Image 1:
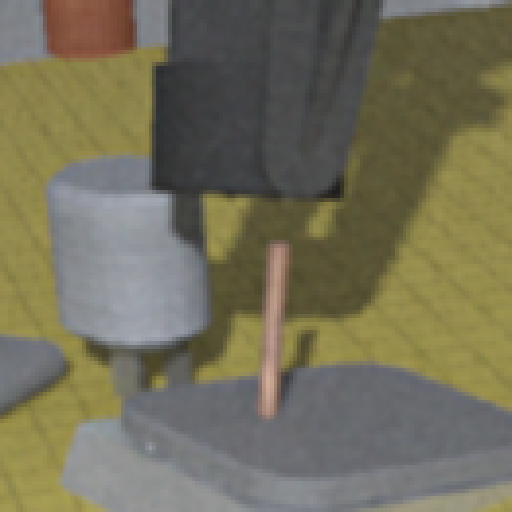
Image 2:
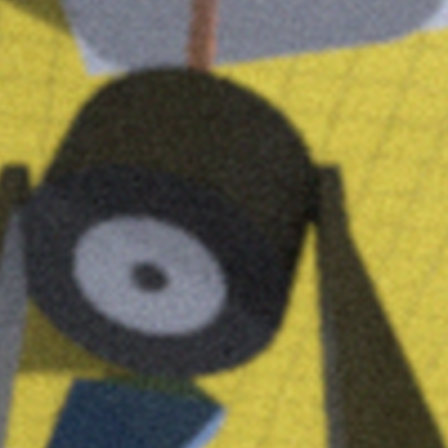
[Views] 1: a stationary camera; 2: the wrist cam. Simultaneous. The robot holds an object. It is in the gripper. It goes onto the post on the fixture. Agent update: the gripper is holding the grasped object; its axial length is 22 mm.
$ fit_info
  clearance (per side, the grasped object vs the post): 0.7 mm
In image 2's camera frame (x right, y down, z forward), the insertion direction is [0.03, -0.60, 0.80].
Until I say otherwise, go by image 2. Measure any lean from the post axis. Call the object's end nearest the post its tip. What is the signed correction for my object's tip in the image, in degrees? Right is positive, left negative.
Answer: -11.5°

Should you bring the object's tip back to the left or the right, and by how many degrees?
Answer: The left, 11.5°

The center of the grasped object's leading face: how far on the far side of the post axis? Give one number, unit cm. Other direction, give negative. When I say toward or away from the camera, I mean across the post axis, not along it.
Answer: +0.7

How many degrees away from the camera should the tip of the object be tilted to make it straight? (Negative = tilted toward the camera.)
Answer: -3.4°
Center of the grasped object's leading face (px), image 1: (246,196)
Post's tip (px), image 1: (279,243)
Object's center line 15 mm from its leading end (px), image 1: (250,109)
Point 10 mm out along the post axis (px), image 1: (283,188)
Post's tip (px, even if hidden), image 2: (197,89)
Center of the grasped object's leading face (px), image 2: (192,168)
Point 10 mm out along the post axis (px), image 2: (193,137)
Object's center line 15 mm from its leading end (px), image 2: (163,240)
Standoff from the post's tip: 0.9 cm
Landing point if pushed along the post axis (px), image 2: (196,127)
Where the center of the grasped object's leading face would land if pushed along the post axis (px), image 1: (244,244)
